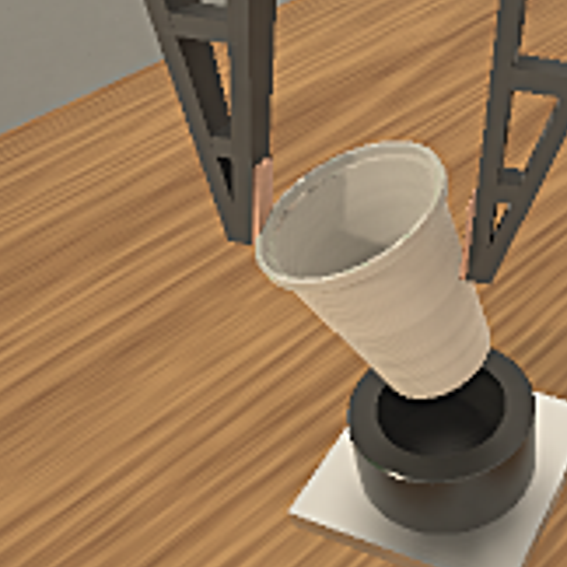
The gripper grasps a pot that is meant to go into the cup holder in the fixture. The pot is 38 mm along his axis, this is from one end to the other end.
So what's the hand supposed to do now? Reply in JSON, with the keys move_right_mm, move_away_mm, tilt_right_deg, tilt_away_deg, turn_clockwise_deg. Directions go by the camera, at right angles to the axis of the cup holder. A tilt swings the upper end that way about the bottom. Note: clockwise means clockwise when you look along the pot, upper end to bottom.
{"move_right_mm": -0.5, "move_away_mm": -2.4, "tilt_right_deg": 18, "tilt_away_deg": -2, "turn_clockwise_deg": 0}
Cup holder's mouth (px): (441, 405)
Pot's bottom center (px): (437, 353)
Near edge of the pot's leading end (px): (442, 394)
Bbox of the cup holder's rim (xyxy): [376, 357, 506, 457]
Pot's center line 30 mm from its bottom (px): (369, 243)
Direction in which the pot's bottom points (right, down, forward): [0.34, 0.65, 0.68]
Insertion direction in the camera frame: [0.02, 0.70, 0.72]
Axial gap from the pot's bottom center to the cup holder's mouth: 13 mm
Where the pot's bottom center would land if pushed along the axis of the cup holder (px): (442, 395)
